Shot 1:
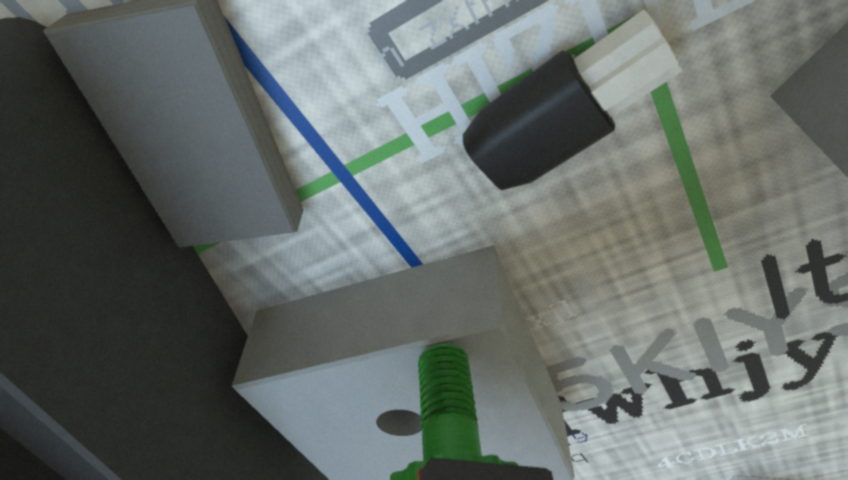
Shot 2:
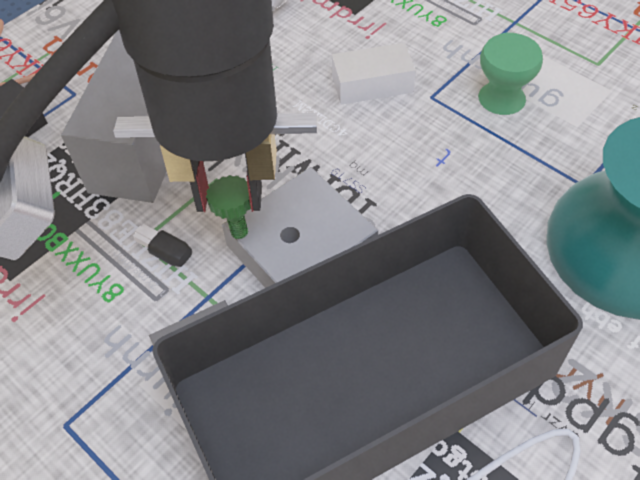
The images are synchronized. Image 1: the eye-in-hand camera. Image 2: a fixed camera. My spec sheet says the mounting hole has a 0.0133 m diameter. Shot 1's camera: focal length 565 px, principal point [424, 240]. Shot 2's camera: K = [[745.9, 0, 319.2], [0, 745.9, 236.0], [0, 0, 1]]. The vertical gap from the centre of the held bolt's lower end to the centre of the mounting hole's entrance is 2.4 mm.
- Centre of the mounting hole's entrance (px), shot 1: [400, 423]
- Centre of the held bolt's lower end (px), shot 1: [443, 359]
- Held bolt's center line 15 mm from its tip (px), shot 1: [448, 416]
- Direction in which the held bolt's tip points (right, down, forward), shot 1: [-0.05, -0.63, 0.77]
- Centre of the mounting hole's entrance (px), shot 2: [290, 234]
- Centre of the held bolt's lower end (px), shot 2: [239, 232]
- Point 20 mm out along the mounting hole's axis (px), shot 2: [288, 217]
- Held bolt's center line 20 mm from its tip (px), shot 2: [234, 213]
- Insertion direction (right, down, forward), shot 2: [0.03, 0.57, 0.82]
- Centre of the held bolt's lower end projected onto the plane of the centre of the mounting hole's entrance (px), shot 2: [240, 234]
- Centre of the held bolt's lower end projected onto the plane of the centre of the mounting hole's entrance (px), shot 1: [443, 351]
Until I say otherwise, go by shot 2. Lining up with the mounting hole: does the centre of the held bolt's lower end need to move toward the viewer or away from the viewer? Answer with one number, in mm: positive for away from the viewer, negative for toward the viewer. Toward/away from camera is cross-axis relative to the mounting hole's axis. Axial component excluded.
-6.6
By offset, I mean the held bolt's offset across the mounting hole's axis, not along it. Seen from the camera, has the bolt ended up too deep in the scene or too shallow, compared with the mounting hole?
Too deep
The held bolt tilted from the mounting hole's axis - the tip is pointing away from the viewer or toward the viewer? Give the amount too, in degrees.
4° toward
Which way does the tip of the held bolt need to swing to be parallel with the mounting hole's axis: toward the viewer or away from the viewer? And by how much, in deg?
4° away
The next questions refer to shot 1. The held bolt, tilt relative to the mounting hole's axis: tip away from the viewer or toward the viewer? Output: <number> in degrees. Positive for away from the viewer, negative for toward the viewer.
+2
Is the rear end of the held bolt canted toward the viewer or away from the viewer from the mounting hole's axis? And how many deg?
2° toward
